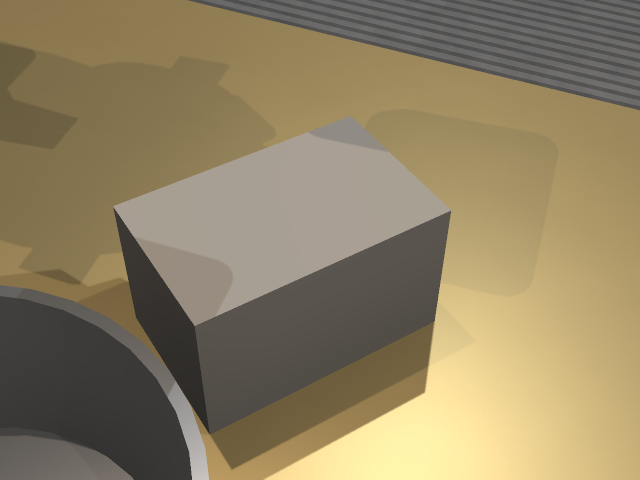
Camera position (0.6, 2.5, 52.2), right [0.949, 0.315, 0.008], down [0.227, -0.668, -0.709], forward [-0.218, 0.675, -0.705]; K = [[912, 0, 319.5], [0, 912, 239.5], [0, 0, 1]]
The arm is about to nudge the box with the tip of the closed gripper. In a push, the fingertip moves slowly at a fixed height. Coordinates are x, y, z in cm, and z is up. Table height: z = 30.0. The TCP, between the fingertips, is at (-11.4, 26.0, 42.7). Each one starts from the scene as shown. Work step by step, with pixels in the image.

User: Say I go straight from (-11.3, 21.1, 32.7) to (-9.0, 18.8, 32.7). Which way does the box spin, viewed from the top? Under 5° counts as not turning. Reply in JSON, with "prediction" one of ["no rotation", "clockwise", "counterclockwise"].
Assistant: Center of mass: (283, 267)
Path: (143, 198) to (179, 265)
Looking along the push, its line passes 2.8 cm right of the center of mass.
Pushing on the right turns it counterclockwise.
Answer: {"prediction": "counterclockwise"}

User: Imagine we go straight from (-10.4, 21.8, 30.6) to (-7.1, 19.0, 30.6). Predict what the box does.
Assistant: Center of mass: (283, 267)
Path: (183, 238) to (245, 323)
Looking along the push, its line passes 1.3 cm right of the center of mass.
Pushing on the right turns it counterclockwise.
Answer: It slides, and turns counterclockwise by about 35° (seen from above).
